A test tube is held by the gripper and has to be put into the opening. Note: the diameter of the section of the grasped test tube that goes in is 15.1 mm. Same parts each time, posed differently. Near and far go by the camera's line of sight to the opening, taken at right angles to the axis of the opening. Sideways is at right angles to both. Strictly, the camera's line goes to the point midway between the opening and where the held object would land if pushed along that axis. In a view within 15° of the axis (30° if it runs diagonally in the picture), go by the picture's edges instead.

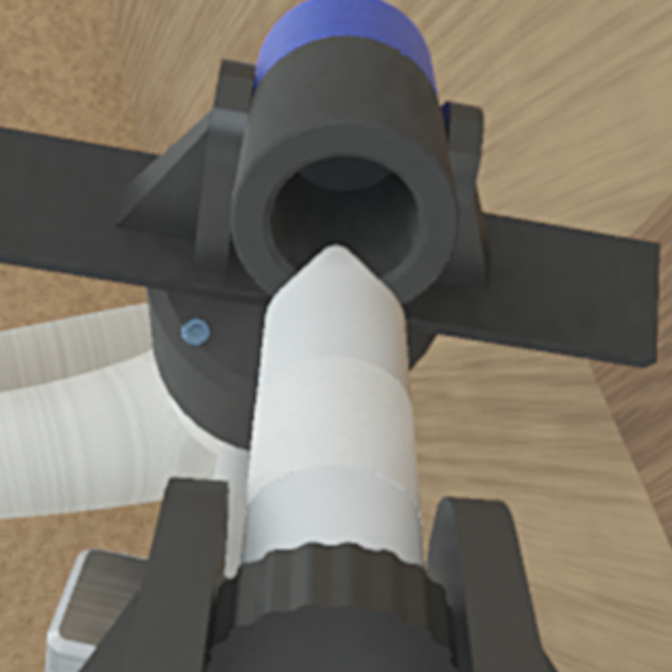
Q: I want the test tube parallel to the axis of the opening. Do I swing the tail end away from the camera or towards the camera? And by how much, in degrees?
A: 0°
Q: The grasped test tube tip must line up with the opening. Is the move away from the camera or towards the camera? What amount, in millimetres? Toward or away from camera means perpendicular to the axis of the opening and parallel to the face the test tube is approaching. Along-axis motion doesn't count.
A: Towards, 3.4 mm
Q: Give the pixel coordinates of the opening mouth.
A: [344, 227]
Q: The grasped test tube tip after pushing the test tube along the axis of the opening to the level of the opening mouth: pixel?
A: [336, 251]
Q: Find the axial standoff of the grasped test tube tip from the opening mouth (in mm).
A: 1.9 mm

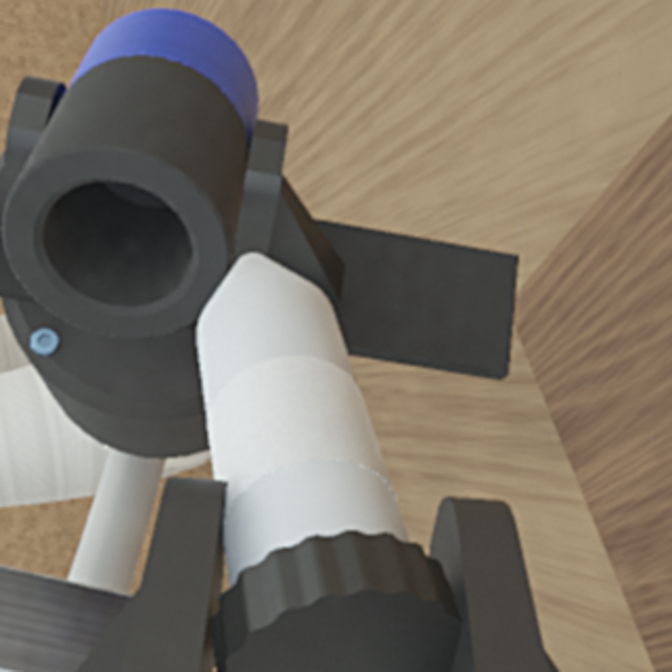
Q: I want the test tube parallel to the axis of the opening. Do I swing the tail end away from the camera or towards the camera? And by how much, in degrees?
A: Away, 5°
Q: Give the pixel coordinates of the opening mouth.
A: [116, 250]
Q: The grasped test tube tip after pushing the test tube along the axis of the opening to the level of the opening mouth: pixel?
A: [252, 263]
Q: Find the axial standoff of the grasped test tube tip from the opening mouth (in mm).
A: 0.7 mm

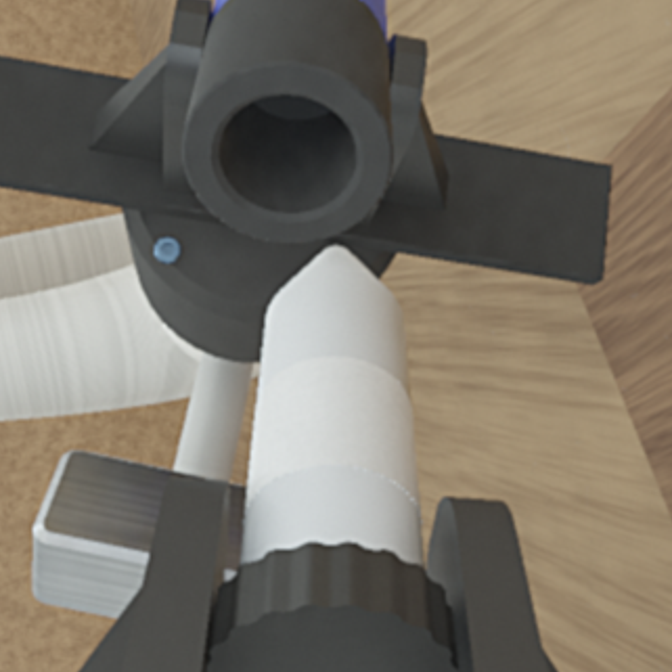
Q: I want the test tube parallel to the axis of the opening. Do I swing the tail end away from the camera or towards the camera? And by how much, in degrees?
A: Away, 6°
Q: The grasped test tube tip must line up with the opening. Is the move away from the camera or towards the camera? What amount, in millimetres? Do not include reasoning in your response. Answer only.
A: Towards, 3.4 mm
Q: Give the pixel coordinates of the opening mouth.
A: [287, 160]
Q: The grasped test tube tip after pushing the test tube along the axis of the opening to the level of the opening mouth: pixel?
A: [338, 185]
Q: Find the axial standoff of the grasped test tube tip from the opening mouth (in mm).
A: 15.6 mm

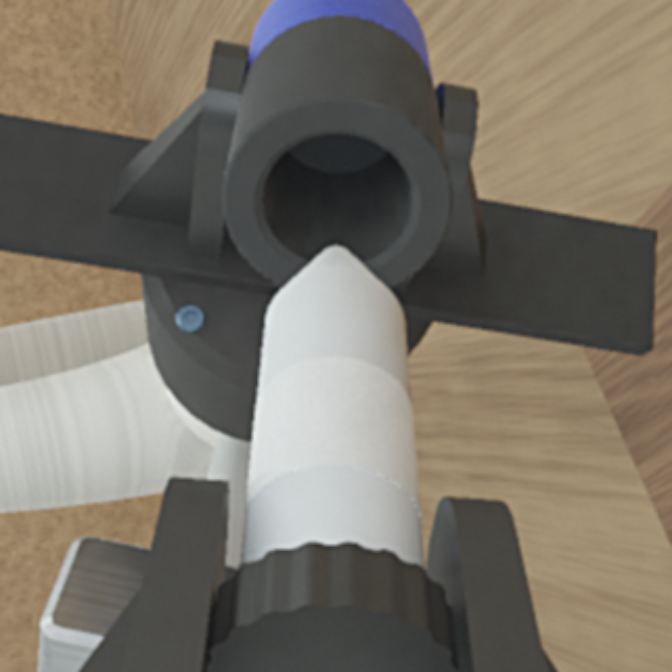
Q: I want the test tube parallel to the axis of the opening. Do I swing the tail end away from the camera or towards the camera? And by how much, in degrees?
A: 0°
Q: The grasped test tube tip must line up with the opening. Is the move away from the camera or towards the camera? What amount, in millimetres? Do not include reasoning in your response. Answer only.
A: Towards, 5.7 mm
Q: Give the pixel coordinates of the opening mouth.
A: [337, 206]
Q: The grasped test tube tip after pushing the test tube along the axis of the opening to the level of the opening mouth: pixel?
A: [336, 247]
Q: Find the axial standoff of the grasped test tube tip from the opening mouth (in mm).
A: 2.7 mm

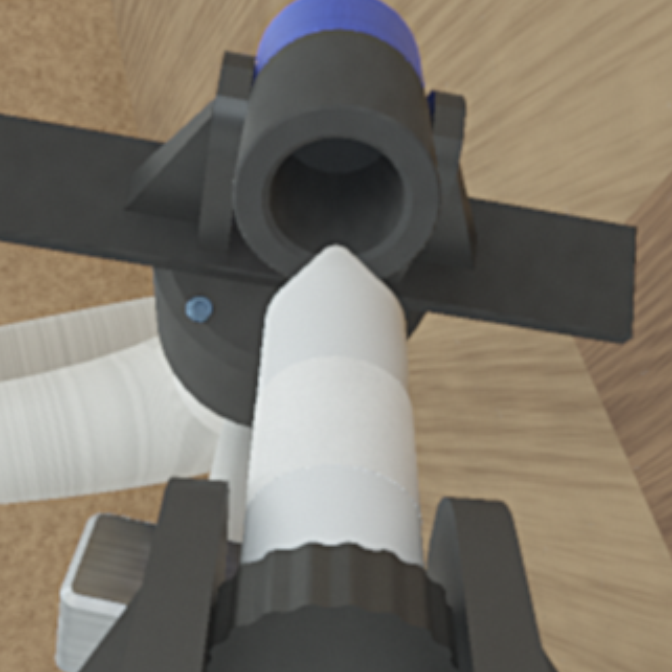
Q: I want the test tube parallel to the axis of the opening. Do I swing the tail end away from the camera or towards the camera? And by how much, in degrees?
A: 0°
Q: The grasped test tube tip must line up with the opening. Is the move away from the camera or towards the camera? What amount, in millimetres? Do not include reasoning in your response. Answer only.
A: 0.0 mm
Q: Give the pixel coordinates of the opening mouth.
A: [336, 203]
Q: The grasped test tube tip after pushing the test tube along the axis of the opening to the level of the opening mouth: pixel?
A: [336, 203]
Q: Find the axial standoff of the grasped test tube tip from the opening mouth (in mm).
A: 13.5 mm

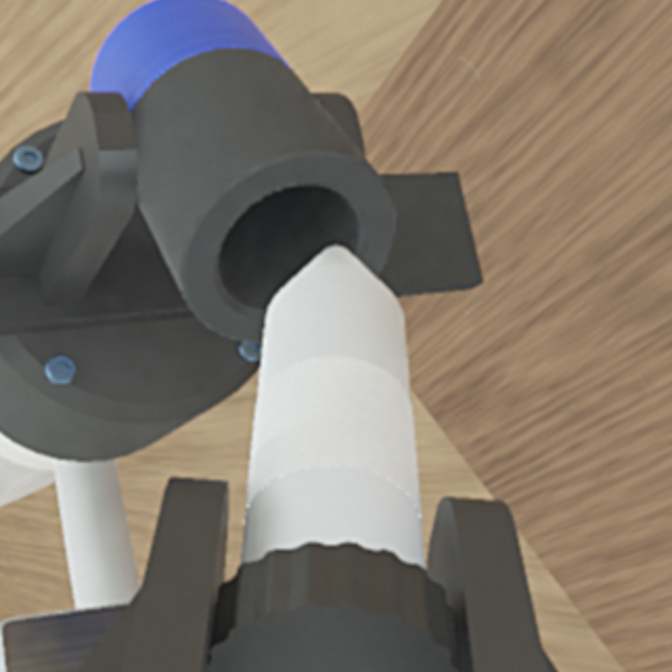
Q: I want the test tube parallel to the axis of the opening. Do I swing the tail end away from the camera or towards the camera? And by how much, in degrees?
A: Away, 17°
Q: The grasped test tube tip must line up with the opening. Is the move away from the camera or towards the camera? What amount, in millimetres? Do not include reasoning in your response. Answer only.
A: Towards, 3.7 mm
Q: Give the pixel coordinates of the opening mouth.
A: [293, 254]
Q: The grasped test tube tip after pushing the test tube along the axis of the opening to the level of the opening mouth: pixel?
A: [333, 255]
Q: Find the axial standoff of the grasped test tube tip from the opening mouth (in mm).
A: 0.9 mm

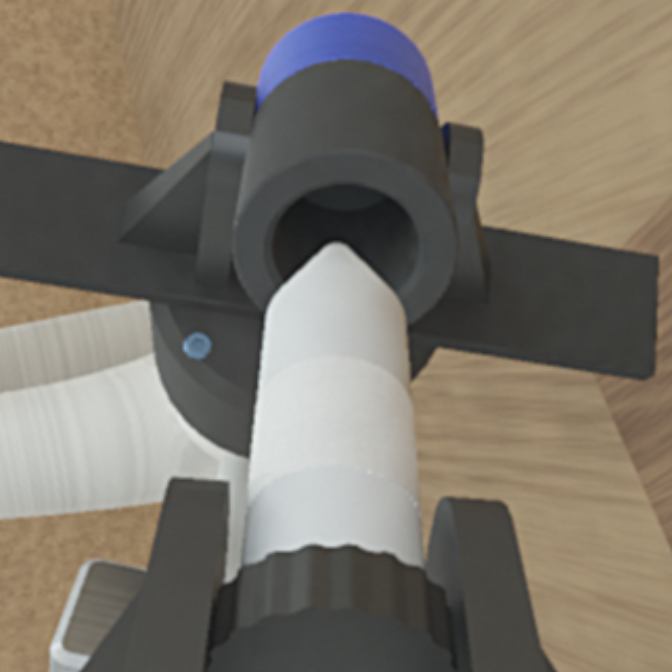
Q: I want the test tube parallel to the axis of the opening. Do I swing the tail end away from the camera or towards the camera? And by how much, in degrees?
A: 0°
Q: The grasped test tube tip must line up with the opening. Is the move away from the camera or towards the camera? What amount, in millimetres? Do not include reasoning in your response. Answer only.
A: Away, 0.1 mm
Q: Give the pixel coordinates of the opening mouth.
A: [345, 253]
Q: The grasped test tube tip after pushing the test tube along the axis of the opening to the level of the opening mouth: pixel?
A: [336, 253]
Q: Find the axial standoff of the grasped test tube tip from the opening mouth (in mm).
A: 0.9 mm
